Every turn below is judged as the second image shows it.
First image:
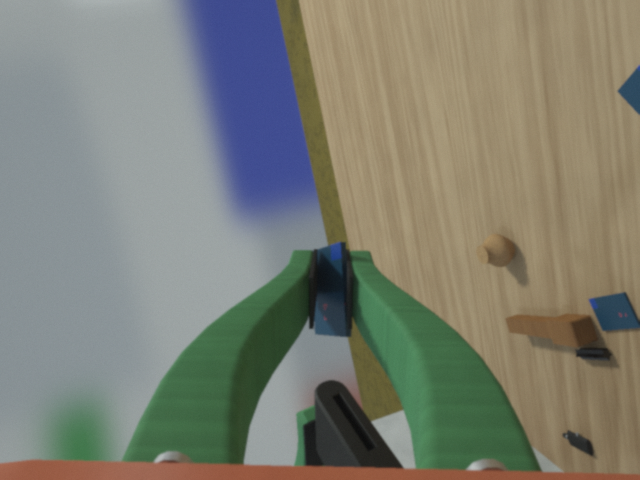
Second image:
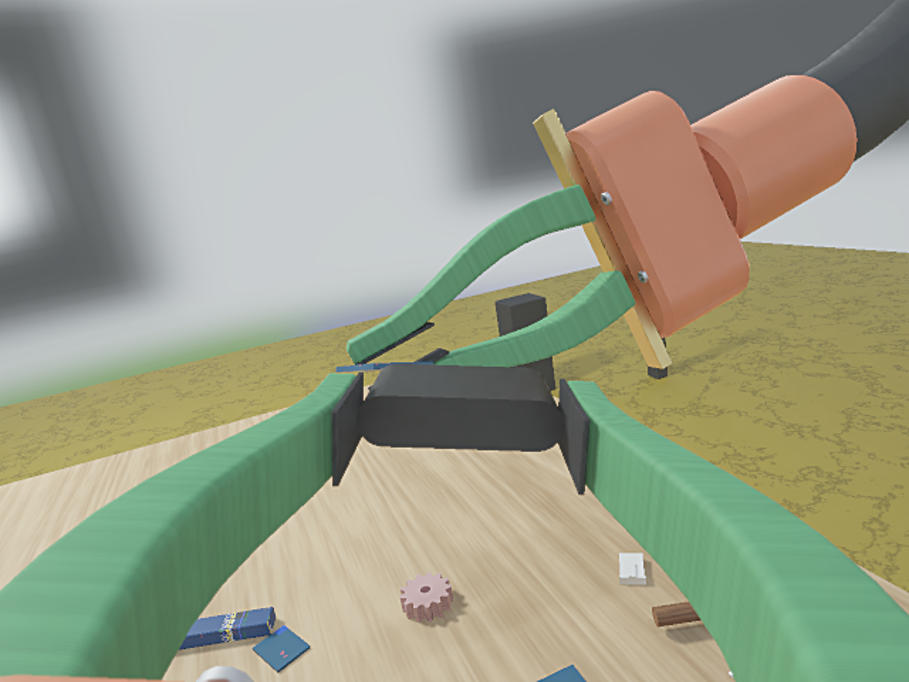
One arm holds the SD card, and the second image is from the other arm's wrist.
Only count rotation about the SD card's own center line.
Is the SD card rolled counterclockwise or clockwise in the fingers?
Clockwise
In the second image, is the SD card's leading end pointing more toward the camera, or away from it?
Toward
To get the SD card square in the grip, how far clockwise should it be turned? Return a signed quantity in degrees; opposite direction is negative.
-28
